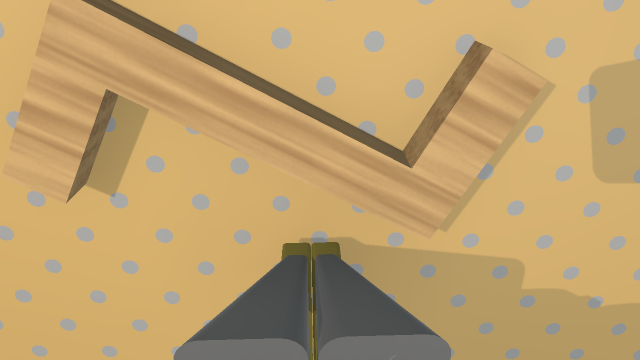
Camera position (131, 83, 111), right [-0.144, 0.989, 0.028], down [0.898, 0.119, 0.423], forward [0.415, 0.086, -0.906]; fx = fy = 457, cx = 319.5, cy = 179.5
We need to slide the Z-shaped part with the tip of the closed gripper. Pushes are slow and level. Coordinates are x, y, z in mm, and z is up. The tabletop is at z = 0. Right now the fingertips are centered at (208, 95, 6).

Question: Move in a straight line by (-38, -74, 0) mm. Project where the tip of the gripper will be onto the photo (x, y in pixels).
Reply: (14, 104)

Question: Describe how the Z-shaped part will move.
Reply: It slides, and turns clockwise by about 15° (seen from above).

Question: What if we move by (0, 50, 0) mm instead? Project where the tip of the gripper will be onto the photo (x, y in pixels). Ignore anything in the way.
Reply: (484, 290)

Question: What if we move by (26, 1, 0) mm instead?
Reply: (303, 344)
